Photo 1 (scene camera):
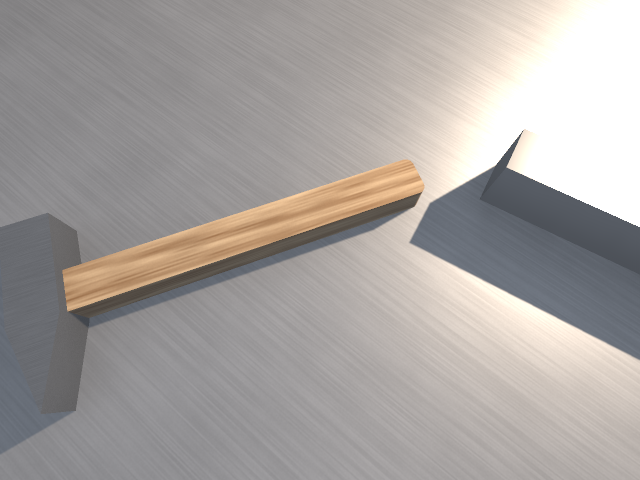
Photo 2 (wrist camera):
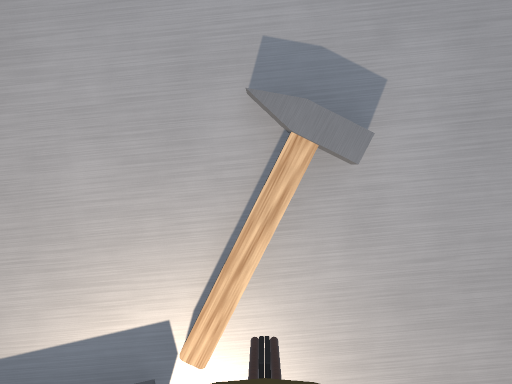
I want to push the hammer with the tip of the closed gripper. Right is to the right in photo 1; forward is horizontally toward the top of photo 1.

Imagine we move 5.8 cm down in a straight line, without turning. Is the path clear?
Yes.
